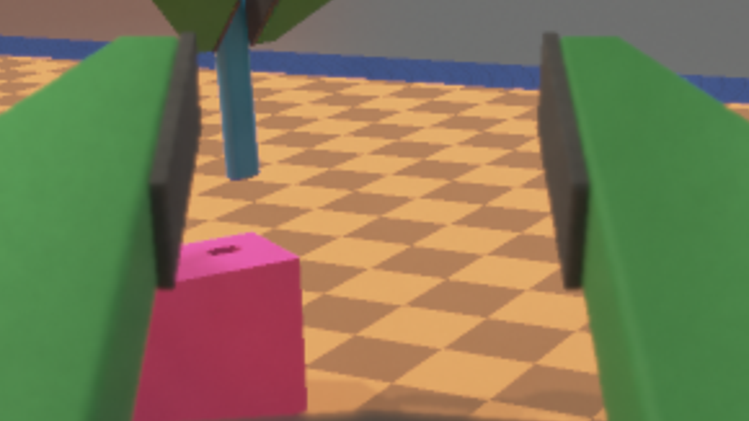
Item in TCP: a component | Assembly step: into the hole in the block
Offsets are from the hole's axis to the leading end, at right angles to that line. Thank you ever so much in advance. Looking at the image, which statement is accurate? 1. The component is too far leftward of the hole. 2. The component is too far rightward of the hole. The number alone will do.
2

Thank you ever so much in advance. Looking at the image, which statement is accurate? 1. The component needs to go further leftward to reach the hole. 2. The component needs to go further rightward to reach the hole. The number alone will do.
1

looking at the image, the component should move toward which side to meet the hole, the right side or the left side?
the left side

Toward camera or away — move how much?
4 mm toward the camera.

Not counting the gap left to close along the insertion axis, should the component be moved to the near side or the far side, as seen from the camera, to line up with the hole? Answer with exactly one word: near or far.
near

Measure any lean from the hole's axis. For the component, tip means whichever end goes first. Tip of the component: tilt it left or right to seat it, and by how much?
Left by 2°

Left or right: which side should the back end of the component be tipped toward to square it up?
Right
